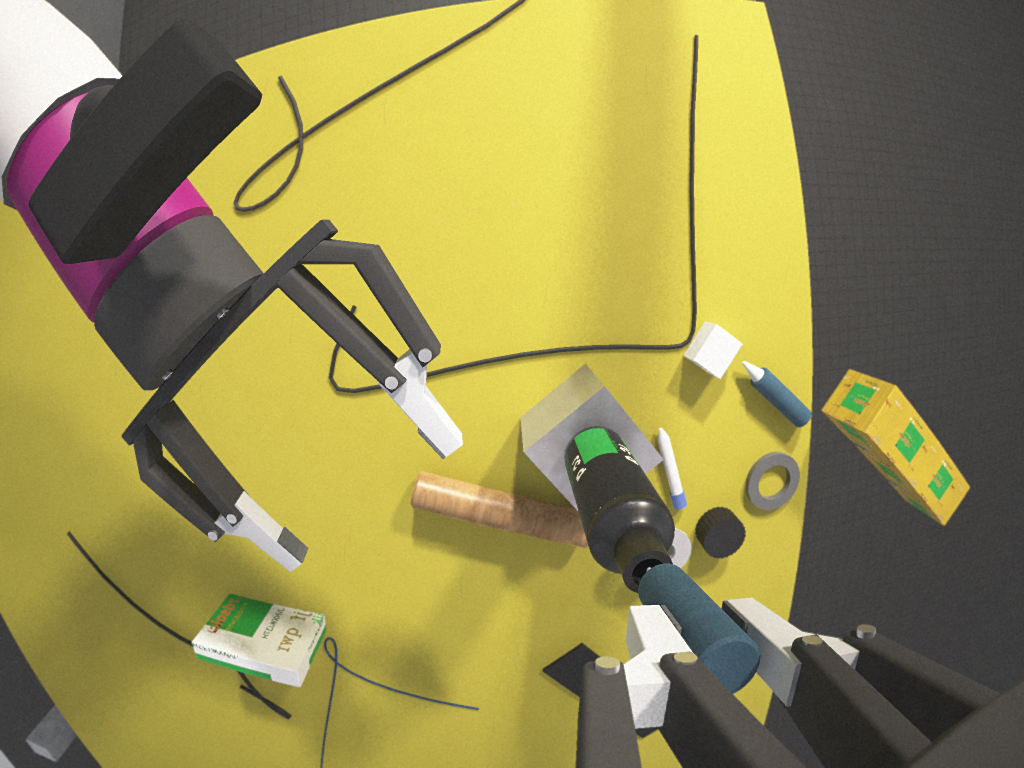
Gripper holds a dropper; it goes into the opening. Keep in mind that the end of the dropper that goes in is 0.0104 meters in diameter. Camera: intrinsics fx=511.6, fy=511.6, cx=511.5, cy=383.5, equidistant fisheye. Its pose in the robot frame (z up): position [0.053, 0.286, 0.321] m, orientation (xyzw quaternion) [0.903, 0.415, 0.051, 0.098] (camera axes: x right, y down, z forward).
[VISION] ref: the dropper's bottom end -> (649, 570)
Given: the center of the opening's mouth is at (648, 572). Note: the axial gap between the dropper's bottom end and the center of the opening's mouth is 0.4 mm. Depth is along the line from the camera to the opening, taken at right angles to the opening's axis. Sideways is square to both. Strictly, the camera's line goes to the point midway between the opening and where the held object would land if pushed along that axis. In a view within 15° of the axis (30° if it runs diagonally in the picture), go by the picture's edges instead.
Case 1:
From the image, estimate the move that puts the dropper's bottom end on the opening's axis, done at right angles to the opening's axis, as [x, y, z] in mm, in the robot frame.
[0.9, -0.8, 0.0]
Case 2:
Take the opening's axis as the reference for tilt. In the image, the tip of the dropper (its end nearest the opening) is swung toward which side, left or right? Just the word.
left
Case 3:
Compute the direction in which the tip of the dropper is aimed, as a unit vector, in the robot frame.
[0.19, -0.15, -0.97]
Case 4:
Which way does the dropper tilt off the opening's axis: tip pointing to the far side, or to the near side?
Far side
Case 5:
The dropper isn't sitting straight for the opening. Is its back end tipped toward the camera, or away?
Toward
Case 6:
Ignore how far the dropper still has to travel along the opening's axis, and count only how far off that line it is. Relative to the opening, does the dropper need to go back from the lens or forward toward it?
Back from the lens, 1 mm.
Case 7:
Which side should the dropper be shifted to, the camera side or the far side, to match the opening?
The far side, 1 mm.
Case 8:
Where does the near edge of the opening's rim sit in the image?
(643, 560)
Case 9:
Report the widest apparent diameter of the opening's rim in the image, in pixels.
34
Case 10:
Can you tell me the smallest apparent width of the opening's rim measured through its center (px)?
26
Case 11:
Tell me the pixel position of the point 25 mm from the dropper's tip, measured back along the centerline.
(670, 597)
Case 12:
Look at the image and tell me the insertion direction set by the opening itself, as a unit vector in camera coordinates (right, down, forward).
[-0.01, -0.22, 0.98]
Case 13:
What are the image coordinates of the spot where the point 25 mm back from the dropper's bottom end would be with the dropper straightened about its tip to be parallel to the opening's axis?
(669, 615)
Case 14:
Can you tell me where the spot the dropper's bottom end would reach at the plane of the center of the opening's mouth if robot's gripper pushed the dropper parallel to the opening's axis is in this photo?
(649, 569)
